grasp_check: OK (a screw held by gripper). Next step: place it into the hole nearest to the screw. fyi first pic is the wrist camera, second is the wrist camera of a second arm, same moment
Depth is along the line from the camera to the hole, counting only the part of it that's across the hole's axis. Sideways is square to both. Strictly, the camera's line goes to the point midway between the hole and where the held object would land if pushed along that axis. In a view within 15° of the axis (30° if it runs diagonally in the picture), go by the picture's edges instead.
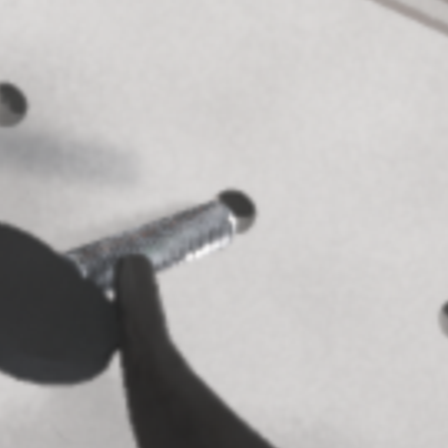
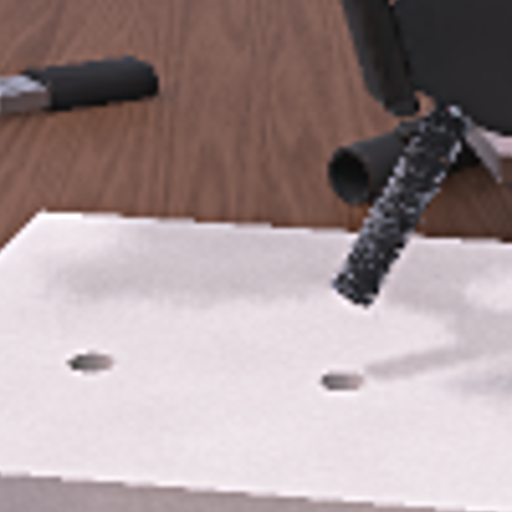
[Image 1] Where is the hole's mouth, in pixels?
[232, 212]

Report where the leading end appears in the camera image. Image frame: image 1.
[217, 224]

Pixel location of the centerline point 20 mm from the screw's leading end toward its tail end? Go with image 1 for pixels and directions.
[84, 273]

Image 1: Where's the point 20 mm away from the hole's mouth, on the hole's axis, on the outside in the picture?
[199, 279]

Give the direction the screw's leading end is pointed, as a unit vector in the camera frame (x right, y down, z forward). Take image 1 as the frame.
[0.71, -0.17, 0.69]

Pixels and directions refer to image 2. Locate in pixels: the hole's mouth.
[343, 381]

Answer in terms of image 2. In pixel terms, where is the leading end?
[349, 296]

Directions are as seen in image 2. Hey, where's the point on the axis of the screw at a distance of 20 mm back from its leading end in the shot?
[445, 127]

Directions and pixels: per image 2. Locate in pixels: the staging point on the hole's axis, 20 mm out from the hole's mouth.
[346, 203]

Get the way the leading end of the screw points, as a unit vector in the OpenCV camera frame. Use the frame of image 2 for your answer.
[-0.49, 0.83, 0.27]

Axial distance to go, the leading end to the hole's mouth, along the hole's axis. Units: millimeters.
10.6 mm

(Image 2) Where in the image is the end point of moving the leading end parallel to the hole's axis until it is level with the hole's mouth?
[347, 390]

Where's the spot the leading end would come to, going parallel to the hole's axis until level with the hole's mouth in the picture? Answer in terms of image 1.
[234, 191]

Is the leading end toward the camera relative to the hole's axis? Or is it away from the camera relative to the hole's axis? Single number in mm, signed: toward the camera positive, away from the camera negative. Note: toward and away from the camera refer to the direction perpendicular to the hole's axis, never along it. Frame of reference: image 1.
2.2

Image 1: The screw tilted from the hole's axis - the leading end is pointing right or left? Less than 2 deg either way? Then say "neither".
right

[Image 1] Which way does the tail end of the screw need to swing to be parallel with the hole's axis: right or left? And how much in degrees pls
right, 26 deg

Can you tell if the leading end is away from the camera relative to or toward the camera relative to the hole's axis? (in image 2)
toward

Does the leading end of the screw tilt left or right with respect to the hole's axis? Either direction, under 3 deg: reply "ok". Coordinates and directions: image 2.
left

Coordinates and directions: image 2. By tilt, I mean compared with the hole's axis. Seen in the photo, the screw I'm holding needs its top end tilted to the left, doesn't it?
Yes
